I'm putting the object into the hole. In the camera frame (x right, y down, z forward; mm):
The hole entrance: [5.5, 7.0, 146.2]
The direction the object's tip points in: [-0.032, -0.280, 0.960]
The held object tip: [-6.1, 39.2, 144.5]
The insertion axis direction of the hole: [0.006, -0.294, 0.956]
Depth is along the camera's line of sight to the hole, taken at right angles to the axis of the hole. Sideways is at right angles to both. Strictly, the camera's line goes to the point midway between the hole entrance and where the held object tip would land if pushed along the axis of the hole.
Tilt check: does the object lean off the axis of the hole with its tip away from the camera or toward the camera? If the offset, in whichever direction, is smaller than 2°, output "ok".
ok

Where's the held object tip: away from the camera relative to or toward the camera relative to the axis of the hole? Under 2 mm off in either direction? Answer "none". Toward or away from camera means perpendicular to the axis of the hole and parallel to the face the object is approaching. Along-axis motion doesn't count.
away

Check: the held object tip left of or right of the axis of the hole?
left

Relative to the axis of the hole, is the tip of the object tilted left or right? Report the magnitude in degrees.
left, 2°
